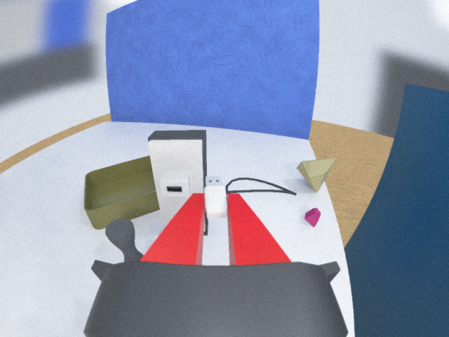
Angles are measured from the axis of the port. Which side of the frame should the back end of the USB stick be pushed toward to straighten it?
Left
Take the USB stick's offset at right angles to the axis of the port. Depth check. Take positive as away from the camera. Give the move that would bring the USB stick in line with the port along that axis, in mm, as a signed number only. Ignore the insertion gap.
+21
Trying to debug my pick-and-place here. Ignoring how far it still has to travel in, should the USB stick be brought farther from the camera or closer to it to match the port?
Farther
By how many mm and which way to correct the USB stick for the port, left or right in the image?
29 mm left
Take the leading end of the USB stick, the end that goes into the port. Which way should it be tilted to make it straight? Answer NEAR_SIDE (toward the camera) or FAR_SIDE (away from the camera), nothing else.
FAR_SIDE
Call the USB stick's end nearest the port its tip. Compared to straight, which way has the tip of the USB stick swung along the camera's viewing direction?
Toward the camera
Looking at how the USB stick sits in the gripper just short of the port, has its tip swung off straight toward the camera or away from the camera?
Its tip has swung 9° toward the camera.
